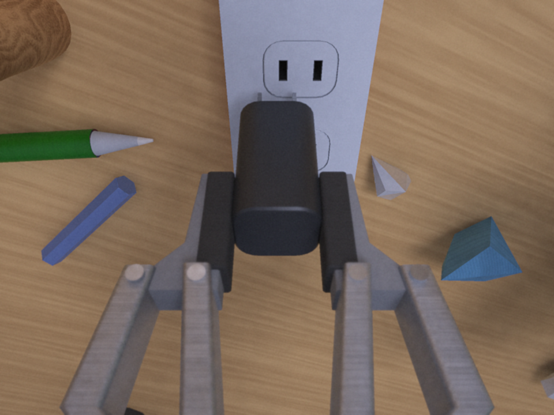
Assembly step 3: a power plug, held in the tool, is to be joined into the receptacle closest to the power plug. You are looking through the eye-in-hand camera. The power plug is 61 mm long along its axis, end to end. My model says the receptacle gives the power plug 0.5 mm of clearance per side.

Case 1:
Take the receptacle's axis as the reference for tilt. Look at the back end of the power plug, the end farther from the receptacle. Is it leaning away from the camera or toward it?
Away
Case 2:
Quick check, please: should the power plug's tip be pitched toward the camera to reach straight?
No
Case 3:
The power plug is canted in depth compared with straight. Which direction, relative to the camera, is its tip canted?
Toward the camera
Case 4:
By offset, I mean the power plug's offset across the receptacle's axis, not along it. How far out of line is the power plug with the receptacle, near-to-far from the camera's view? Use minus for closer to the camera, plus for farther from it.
+8.6 mm
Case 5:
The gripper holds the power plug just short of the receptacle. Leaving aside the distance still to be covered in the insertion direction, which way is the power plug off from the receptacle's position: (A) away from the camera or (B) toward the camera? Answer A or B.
A
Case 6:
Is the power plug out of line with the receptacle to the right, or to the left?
left
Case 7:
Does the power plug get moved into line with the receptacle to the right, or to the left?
right
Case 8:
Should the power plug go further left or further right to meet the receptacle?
right
